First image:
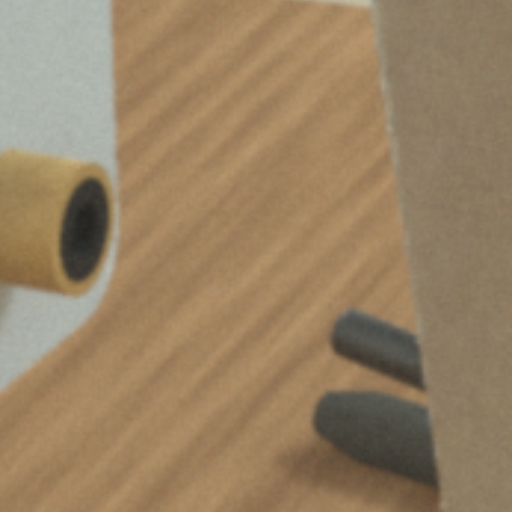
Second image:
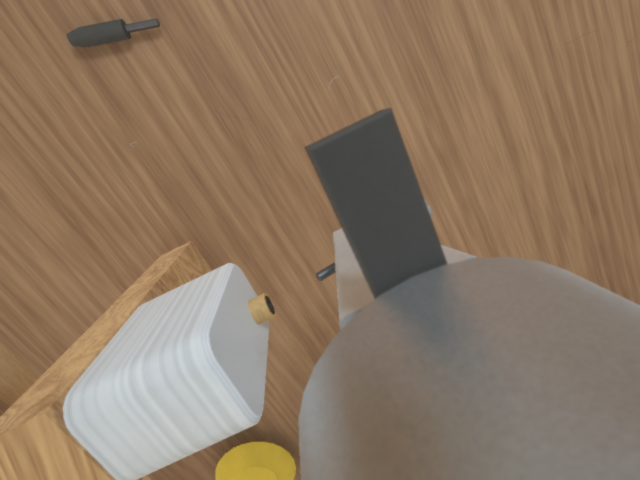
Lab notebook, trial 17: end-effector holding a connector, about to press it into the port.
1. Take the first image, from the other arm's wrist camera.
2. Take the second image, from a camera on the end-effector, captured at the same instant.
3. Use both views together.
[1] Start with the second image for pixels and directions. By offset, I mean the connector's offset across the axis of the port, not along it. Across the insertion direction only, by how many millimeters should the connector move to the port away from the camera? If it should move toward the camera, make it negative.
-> -4 mm
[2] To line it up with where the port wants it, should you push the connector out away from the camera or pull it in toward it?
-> Pull in
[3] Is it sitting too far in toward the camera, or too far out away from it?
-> Too far out away from it
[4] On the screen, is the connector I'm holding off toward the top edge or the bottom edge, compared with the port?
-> top
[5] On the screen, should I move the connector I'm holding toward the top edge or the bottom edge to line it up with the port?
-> bottom
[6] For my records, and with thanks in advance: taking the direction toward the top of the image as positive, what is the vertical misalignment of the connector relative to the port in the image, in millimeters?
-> +2 mm
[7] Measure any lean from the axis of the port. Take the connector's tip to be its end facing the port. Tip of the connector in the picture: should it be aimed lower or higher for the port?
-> higher
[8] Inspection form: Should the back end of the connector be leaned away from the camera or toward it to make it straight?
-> The back end should be leaned 12° toward the camera.
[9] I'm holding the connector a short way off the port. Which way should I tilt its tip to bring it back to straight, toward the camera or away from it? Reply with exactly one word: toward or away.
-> away
